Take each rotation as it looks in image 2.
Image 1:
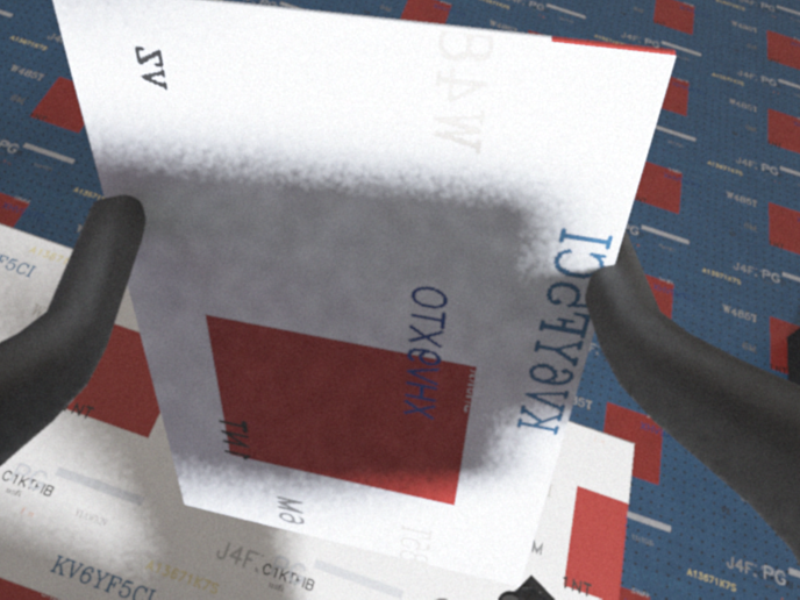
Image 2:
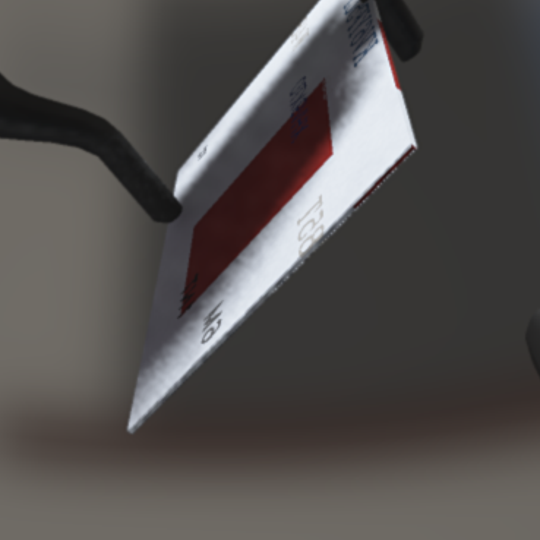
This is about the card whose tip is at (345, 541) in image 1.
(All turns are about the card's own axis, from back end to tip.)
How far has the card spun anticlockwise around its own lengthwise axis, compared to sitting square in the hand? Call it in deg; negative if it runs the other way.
14.6
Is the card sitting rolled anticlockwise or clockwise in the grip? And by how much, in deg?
Anticlockwise, 14.6°
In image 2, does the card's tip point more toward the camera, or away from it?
Toward
